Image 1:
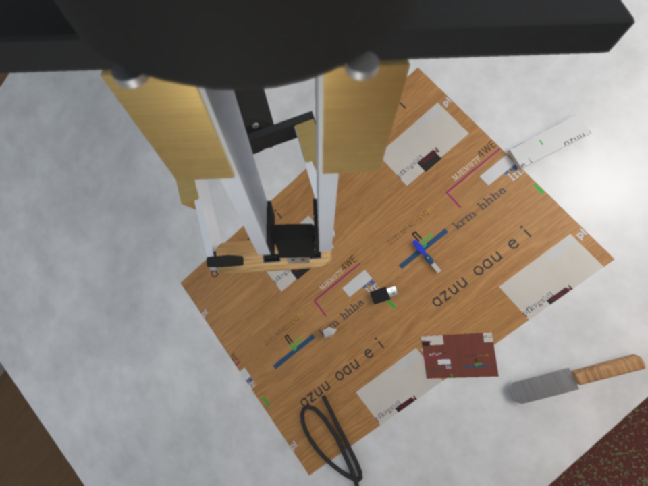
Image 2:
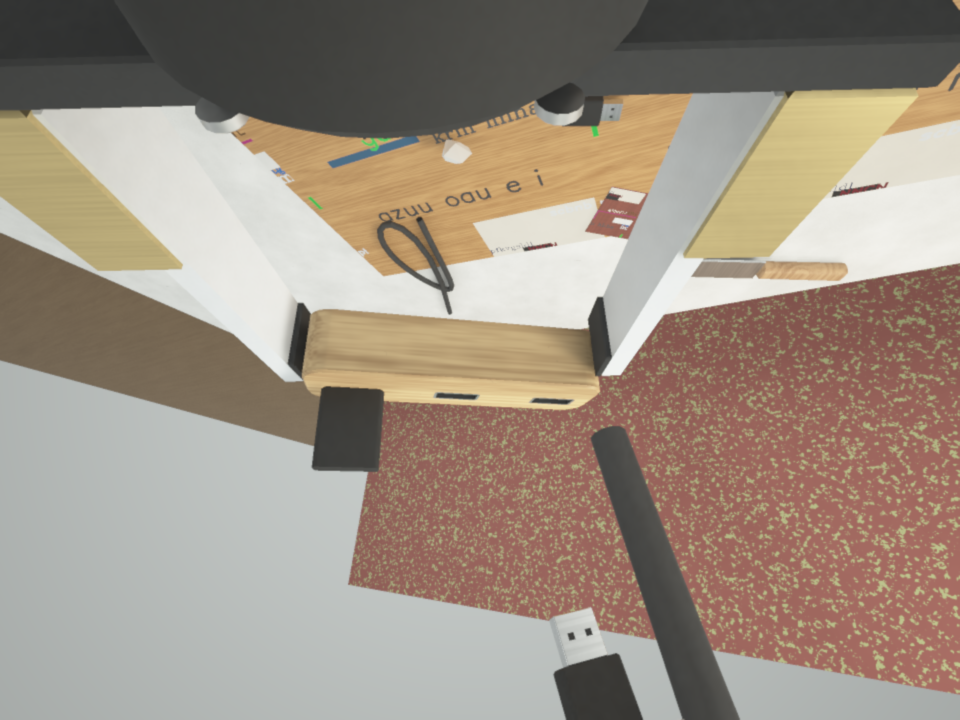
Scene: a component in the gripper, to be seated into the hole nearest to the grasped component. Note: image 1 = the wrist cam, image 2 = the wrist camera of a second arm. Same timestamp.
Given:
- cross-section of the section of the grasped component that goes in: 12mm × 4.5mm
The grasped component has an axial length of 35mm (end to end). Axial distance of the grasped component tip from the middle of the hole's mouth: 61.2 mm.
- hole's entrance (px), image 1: (312, 254)
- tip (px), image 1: (298, 259)
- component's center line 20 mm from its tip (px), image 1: (296, 245)
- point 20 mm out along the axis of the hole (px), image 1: (307, 253)
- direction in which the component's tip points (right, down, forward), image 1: [0.00, 0.40, 0.92]
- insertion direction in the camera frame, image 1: [0.14, 0.08, 0.99]
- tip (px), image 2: (570, 613)
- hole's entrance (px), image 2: (551, 401)
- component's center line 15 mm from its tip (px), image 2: (590, 675)
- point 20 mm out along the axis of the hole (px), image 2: (555, 463)
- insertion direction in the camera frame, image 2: [-0.01, -0.93, 0.38]
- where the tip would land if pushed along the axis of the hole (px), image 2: (554, 405)
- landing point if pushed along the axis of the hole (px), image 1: (316, 261)

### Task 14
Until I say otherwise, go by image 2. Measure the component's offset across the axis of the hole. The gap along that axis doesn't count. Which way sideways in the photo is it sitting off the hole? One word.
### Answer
right

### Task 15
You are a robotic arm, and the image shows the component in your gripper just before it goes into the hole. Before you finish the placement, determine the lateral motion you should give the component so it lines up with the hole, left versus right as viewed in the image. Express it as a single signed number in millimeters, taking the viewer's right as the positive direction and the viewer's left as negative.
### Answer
-0.9 mm

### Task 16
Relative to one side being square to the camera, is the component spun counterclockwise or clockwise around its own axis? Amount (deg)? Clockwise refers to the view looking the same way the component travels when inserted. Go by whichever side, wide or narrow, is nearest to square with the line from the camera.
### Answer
22.6° clockwise

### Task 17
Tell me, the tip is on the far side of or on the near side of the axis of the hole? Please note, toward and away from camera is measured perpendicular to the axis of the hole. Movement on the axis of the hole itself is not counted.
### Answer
far side

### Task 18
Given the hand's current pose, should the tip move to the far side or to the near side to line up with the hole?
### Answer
near side

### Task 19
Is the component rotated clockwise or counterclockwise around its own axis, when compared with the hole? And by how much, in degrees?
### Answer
1.3° clockwise

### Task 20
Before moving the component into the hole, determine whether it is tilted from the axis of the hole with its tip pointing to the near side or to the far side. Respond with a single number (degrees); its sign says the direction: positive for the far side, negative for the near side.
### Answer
14.2

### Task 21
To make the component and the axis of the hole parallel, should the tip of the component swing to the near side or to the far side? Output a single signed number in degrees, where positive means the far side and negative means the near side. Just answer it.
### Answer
-14.2

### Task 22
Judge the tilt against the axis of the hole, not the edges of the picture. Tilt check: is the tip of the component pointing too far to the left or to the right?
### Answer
left

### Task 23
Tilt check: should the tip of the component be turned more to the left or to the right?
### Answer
right

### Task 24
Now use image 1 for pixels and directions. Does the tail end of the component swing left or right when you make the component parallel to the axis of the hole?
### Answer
left

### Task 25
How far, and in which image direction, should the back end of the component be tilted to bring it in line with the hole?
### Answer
8.0° to the left
